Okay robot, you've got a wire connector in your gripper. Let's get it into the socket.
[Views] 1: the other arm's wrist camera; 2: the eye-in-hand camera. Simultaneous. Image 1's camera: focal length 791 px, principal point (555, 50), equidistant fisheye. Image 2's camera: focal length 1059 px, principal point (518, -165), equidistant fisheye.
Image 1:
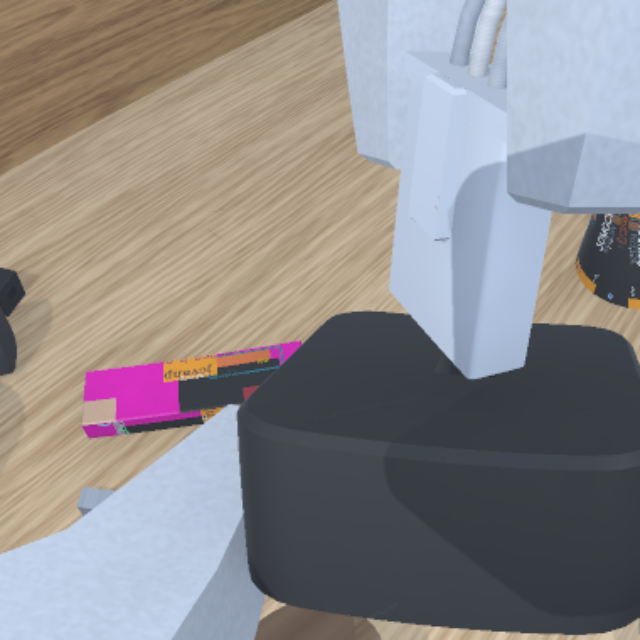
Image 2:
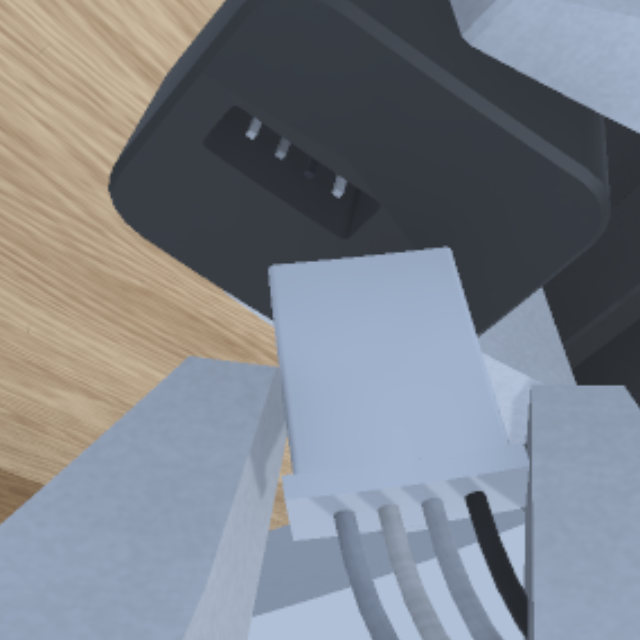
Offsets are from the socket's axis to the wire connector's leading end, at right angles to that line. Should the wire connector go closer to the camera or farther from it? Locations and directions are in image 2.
Closer

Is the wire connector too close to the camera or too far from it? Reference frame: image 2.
Too far

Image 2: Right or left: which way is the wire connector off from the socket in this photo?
It's off to the right.

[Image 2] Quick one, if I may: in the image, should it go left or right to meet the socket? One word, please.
left

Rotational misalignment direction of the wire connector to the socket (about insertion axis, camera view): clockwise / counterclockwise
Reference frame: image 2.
counterclockwise

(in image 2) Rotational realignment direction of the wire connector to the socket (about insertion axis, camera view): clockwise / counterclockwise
clockwise

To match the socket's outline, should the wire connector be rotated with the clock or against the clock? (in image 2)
with

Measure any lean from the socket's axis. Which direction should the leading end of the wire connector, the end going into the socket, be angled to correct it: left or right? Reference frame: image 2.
right
